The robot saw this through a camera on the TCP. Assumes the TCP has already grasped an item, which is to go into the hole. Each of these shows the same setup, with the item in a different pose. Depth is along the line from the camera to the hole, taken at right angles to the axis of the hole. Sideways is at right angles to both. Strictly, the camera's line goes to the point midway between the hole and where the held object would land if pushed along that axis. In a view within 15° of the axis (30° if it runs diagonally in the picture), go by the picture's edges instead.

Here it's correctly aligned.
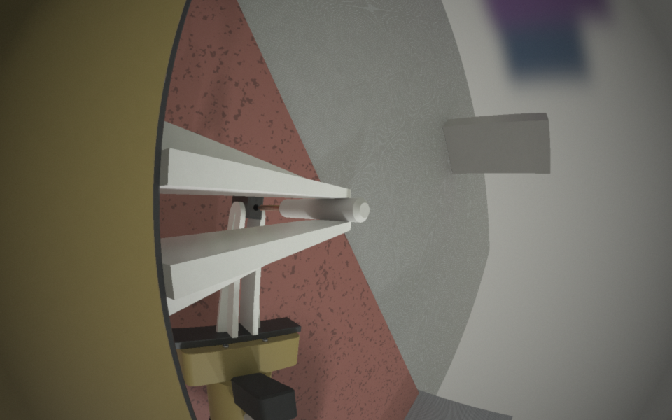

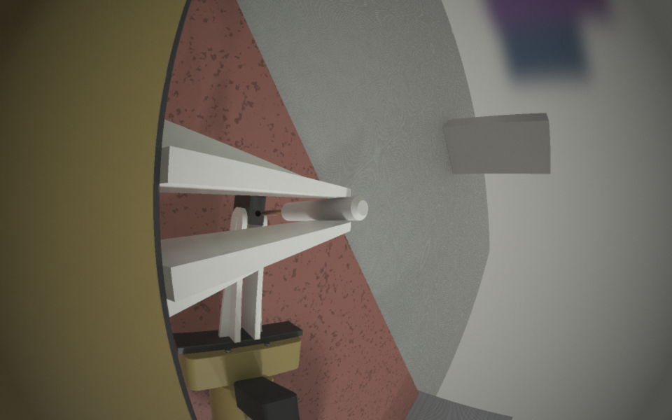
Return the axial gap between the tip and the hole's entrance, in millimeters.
2

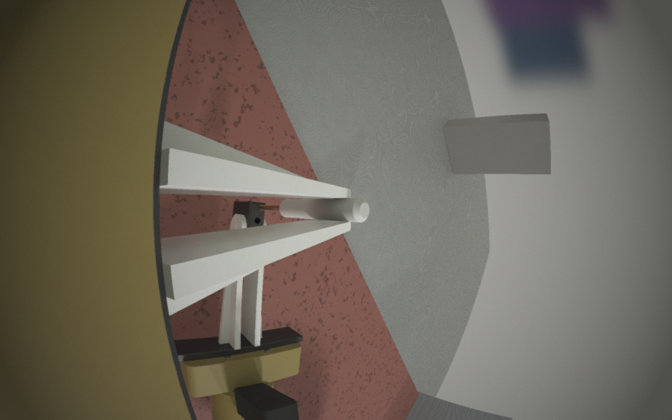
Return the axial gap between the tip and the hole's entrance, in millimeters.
0

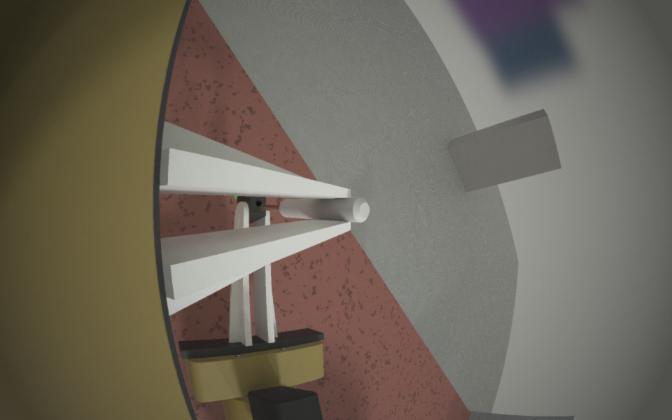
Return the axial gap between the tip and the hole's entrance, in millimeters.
0

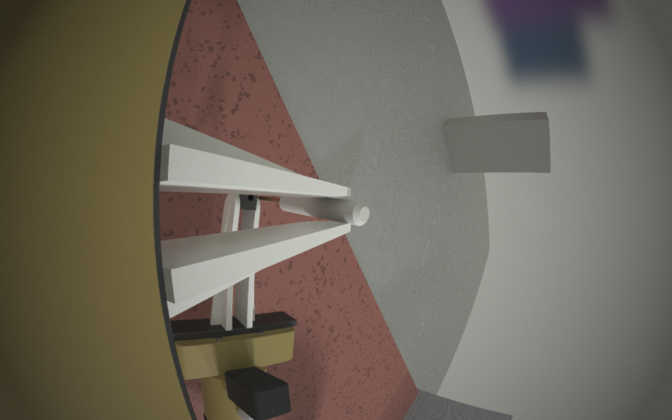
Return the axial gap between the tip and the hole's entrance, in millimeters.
4

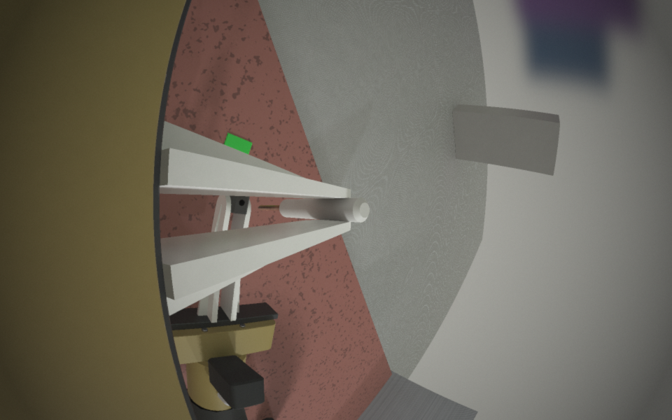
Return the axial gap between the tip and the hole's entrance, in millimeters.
9

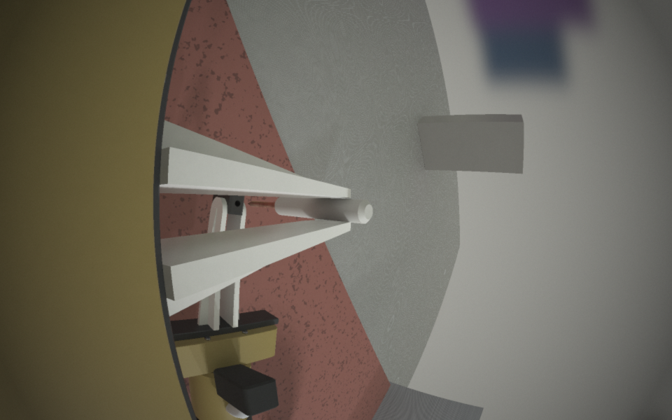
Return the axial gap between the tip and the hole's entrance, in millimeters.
15
